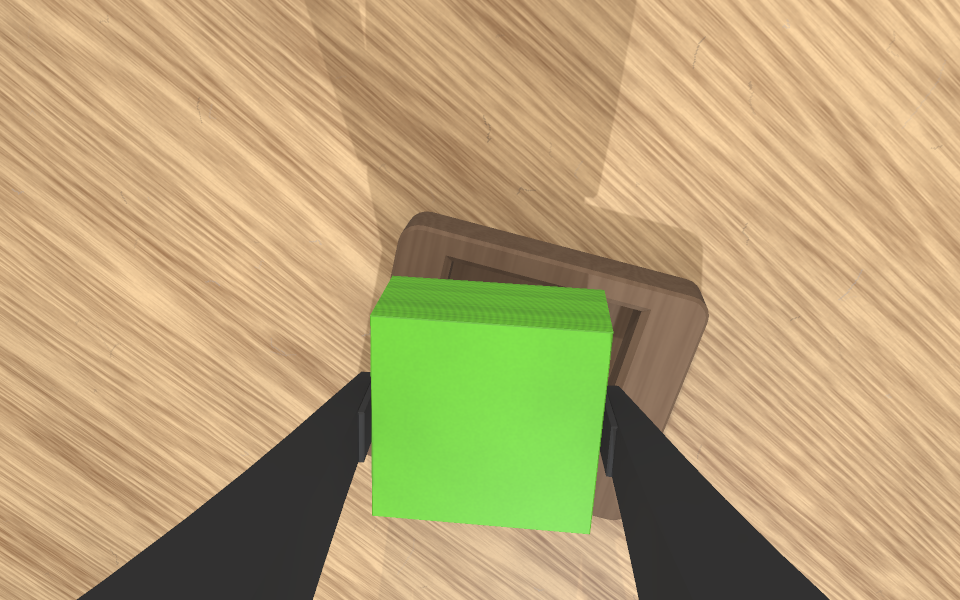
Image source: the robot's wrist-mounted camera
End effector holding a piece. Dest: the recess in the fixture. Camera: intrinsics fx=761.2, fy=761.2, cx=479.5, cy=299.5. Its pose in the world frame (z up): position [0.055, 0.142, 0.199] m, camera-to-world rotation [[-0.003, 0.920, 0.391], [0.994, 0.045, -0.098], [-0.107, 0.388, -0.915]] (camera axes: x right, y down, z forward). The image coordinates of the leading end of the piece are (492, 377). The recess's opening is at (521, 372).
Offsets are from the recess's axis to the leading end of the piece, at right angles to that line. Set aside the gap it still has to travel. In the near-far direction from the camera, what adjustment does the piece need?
Move it farther from the camera.

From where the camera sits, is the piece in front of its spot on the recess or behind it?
in front

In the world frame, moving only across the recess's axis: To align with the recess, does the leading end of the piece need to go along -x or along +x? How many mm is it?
8.0 mm +x

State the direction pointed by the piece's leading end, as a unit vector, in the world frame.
[0.04, -0.03, -1.00]

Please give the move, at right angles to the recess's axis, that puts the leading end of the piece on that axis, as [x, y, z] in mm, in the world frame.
[8.0, 6.4, 0.0]

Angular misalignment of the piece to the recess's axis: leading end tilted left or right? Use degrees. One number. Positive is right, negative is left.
-1

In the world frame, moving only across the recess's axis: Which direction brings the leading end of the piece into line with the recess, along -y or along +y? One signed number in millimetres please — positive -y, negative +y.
-6.4

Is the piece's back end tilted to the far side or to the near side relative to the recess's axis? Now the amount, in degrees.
2° to the near side

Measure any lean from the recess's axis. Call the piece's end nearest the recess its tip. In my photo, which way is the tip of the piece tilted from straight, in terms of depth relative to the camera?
Away from the camera

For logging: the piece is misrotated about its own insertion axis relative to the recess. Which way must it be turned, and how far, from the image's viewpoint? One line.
clockwise 11 degrees

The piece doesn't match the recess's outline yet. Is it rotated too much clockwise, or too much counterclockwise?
It's rotated too much counterclockwise.

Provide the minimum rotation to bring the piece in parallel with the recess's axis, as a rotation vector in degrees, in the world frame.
[2, 2, 0]
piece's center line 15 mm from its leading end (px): (488, 406)
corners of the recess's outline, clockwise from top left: (450, 263), (642, 313), (585, 471), (412, 425)
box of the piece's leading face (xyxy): [392, 275, 604, 471]
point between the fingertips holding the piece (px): (488, 398)
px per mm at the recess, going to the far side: 3.2
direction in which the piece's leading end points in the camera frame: [0.08, -0.36, 0.93]
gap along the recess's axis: 18.2 mm
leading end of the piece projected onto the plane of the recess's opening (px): (498, 345)
